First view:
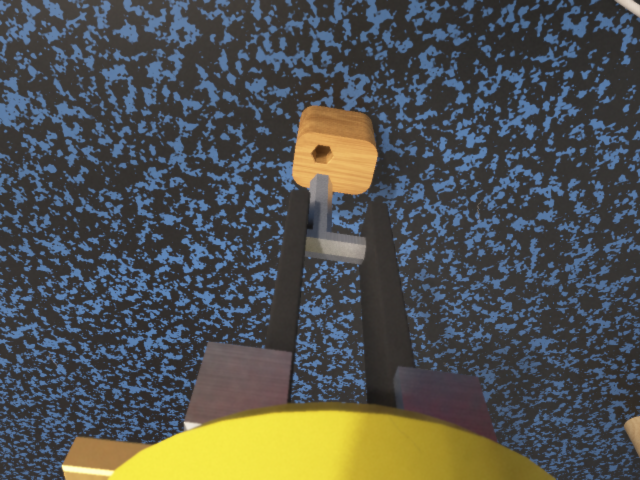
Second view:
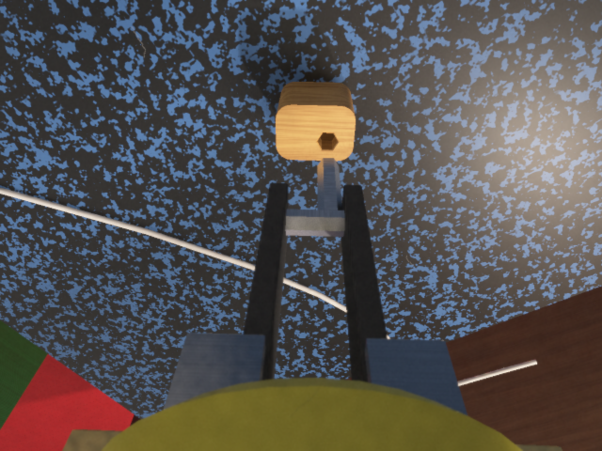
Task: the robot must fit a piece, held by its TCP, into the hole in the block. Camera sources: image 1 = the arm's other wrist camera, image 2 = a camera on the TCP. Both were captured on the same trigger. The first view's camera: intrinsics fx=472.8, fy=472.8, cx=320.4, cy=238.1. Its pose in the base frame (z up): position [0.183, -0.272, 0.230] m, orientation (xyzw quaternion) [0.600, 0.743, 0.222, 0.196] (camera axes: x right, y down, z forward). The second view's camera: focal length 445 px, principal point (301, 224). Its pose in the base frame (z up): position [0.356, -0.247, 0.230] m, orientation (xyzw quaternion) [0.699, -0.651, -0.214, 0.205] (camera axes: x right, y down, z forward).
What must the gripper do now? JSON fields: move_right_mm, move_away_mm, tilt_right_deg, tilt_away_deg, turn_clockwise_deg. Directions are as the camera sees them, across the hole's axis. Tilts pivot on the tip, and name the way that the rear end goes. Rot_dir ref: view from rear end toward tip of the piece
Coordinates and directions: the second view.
{"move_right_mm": 0.1, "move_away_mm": 0.3, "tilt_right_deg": 0, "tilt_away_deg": 0, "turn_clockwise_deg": 0}
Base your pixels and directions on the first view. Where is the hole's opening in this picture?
(322, 155)
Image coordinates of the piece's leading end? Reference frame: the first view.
(321, 182)
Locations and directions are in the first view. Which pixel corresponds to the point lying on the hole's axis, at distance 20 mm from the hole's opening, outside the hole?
(321, 175)
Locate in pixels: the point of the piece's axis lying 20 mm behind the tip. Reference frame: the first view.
(319, 207)
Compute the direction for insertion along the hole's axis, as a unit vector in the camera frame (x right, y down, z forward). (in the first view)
[0.03, -0.57, 0.82]
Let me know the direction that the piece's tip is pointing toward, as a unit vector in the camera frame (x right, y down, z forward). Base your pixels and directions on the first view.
[0.03, -0.57, 0.82]
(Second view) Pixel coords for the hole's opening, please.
(327, 141)
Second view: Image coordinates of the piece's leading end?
(328, 165)
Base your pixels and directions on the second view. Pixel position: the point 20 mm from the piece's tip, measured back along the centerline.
(329, 189)
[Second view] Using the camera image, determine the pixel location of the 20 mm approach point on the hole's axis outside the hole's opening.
(328, 160)
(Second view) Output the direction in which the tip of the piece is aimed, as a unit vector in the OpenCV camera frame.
[0.03, -0.57, 0.82]
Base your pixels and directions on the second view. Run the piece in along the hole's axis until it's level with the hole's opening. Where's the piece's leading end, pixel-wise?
(327, 141)
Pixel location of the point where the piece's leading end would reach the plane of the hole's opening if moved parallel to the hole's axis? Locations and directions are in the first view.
(322, 155)
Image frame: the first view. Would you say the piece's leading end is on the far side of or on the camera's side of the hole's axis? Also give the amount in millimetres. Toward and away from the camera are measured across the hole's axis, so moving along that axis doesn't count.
0.3 mm to the far side
